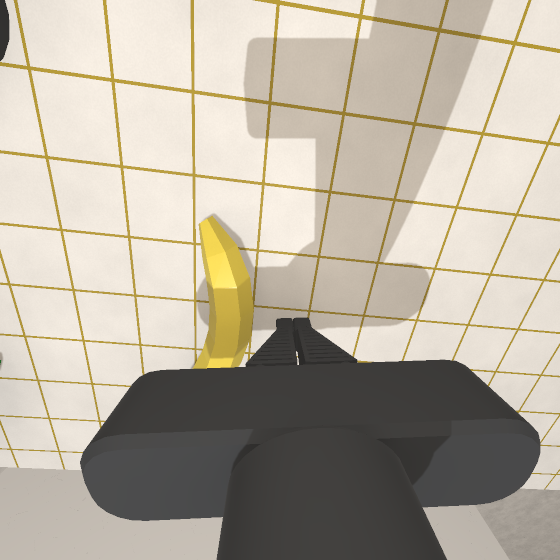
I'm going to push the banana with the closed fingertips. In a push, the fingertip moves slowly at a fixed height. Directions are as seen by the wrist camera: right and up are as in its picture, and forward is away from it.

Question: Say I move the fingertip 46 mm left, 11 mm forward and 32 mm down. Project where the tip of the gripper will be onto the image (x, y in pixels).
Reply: (223, 372)

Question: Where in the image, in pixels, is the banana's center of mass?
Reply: (220, 331)

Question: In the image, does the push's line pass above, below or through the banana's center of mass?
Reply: Below it

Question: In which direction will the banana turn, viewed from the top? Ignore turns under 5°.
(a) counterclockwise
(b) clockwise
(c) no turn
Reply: b

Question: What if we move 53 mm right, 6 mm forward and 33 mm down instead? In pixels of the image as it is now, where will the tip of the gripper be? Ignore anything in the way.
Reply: (374, 376)

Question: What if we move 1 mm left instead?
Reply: (290, 328)

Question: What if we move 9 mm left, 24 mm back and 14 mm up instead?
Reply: (278, 310)
